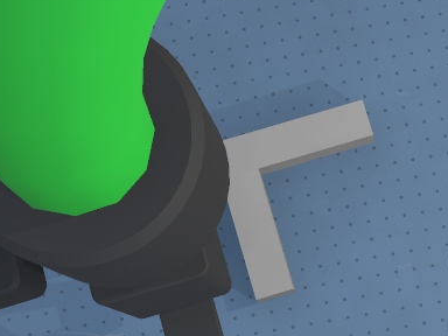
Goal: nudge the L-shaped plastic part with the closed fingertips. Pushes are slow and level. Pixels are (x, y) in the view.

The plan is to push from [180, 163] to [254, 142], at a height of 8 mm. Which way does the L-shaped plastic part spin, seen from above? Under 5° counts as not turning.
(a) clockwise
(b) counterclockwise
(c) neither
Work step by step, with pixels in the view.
In the view, it goes mostly right.
The center of mass is at [278, 183].
The push's line passes above the center of mass.
Pushing right, above the center of mass, turns it clockwise.
Answer: a
